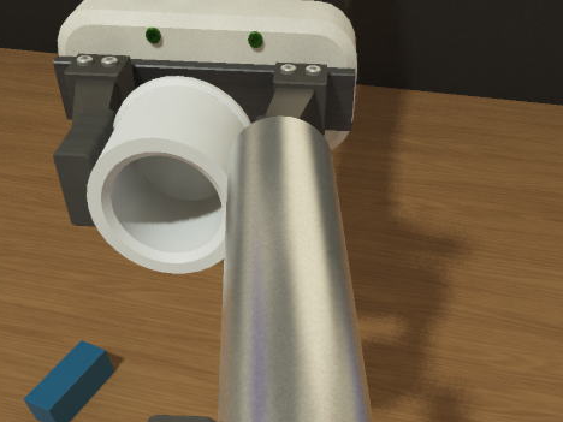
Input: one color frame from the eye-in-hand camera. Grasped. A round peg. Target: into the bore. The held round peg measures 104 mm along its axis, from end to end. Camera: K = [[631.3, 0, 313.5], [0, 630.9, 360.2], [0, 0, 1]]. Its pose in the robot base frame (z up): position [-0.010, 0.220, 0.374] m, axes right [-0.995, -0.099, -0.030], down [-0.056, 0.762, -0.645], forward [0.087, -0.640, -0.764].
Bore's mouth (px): x=165, y=211
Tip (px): x=280, y=165
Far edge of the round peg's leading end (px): x=266, y=207
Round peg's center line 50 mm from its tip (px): x=289, y=319
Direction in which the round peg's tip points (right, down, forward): [-0.07, -0.76, 0.65]
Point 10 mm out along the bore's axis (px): x=158, y=232
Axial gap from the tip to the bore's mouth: 7.8 mm
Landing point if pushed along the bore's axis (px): x=282, y=149
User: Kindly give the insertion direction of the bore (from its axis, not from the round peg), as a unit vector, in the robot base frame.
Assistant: [0.08, -0.99, -0.09]
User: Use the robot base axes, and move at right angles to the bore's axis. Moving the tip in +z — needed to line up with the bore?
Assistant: No
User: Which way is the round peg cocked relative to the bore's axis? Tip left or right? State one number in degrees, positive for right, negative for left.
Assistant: -6
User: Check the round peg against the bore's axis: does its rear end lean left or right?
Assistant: Right
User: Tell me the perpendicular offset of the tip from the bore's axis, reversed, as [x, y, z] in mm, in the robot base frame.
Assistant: [31.4, 4.0, -16.4]
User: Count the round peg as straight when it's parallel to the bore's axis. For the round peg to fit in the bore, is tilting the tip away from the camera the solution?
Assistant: Yes
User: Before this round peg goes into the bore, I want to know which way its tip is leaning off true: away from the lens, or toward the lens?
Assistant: Toward the lens
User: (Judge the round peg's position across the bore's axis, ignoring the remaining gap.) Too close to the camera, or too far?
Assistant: Too close.
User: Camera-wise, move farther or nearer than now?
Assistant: Farther
